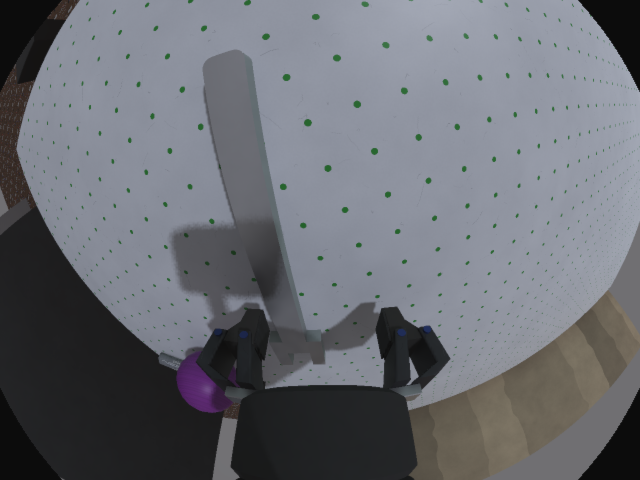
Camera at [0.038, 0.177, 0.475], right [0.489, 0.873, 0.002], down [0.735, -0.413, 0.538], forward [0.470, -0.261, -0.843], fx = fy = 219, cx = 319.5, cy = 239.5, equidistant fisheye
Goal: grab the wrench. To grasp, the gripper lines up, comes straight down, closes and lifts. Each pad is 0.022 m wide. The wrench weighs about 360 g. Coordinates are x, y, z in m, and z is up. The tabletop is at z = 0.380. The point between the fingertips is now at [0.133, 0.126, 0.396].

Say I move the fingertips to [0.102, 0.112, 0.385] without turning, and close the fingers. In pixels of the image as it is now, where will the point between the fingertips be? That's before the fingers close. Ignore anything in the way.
[275, 283]

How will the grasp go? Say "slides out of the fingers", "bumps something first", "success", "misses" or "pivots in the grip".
success

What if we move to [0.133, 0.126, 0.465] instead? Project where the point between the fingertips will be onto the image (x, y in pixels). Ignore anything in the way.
[323, 438]
